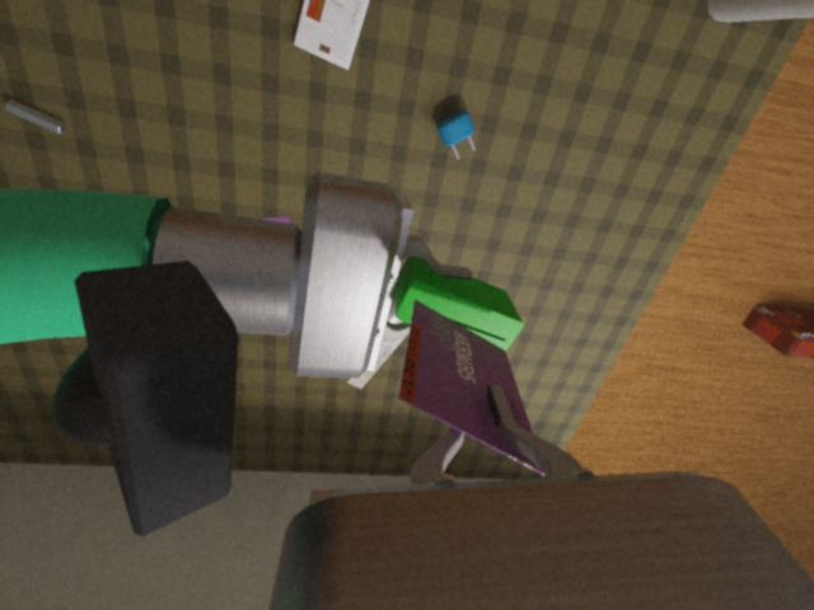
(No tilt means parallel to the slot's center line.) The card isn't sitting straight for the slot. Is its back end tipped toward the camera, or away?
Toward

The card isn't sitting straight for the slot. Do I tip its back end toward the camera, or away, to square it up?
Away

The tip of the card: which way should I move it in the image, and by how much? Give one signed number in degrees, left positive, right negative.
4°

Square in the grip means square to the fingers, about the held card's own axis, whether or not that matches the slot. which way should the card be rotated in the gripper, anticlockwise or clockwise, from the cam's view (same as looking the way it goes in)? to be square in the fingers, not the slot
anticlockwise

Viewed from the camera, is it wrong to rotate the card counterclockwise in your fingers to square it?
No

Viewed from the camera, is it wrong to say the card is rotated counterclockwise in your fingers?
Yes

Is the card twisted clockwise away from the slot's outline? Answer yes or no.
Yes

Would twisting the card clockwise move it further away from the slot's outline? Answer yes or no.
Yes

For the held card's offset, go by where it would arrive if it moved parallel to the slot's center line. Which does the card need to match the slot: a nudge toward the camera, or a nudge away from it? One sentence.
It needs a nudge away from the camera.

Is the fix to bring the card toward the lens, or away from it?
Away from the lens, 6 mm.
